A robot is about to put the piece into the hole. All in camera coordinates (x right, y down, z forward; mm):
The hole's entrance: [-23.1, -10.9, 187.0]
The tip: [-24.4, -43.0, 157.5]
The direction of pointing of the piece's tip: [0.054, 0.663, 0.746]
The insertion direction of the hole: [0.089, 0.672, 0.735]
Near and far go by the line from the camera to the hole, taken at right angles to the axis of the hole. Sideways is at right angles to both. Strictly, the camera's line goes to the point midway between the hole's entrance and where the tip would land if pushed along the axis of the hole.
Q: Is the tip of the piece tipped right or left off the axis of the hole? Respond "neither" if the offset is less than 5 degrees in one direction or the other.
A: neither
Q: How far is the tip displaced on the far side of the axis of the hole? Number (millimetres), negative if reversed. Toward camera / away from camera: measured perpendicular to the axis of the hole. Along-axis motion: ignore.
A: 3
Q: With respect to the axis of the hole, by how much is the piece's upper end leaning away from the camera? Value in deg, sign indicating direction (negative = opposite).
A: -1
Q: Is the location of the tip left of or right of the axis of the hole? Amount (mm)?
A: Right, 3 mm
